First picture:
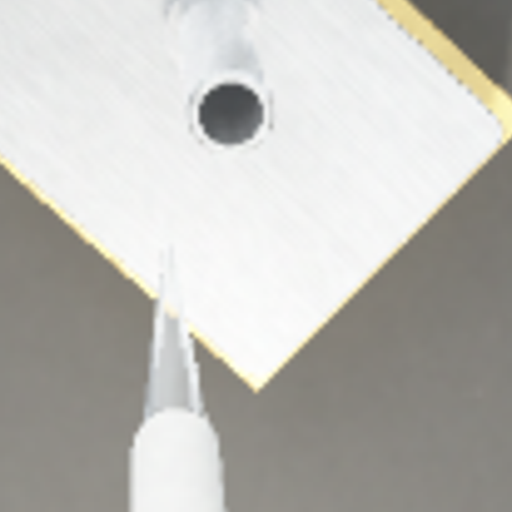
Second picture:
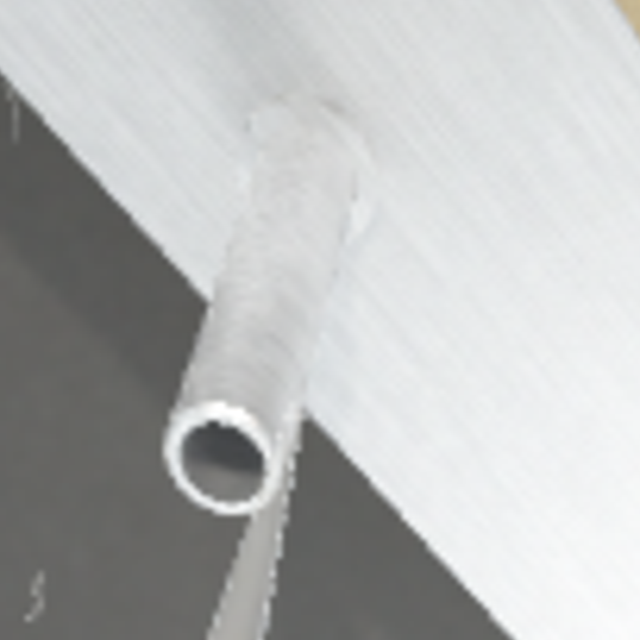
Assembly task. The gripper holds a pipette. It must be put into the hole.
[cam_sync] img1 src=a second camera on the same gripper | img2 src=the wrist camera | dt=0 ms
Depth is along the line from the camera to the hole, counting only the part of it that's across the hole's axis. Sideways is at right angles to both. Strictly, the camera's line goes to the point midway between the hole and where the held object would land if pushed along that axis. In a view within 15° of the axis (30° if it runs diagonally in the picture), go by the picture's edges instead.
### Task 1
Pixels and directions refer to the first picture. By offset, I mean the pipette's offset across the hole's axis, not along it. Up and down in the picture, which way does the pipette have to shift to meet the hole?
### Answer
Up

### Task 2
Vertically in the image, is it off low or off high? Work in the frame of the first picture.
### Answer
Low

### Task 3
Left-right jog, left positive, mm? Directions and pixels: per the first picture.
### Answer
-7.1 mm

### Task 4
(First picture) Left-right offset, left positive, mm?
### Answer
7.1 mm
